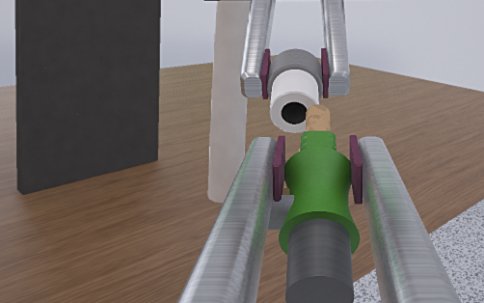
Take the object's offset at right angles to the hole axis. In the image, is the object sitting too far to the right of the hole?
Yes
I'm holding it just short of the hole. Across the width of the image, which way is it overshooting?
To the right.
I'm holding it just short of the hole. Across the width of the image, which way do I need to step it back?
To the left.
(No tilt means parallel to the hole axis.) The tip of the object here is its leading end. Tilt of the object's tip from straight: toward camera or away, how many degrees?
Toward, 5°
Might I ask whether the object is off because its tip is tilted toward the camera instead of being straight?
Yes
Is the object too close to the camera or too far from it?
Too close
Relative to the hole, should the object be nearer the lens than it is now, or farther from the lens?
Farther
